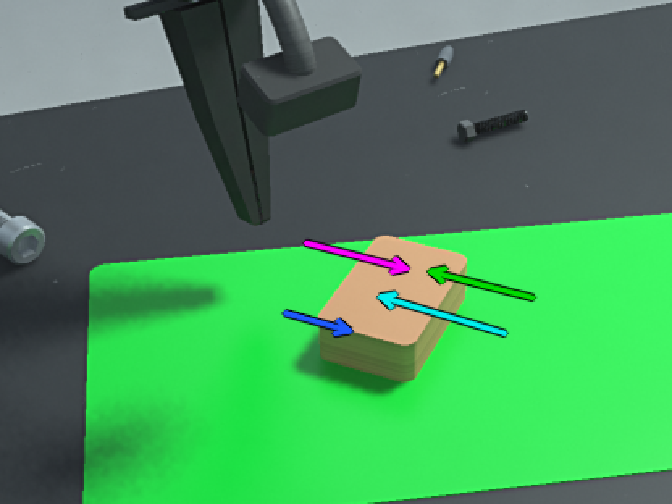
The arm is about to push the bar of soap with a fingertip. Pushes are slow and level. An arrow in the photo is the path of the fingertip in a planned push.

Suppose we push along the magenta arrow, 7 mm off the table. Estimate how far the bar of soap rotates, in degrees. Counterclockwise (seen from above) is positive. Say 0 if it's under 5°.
-20
